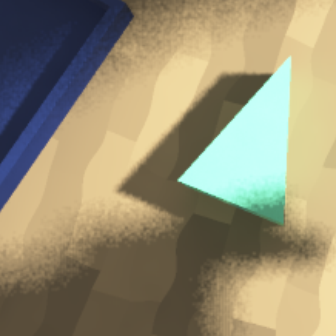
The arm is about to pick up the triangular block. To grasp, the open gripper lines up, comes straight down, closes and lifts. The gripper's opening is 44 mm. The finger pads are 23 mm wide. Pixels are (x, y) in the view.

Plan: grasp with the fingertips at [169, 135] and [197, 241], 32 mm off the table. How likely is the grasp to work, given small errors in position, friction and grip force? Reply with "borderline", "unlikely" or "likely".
borderline
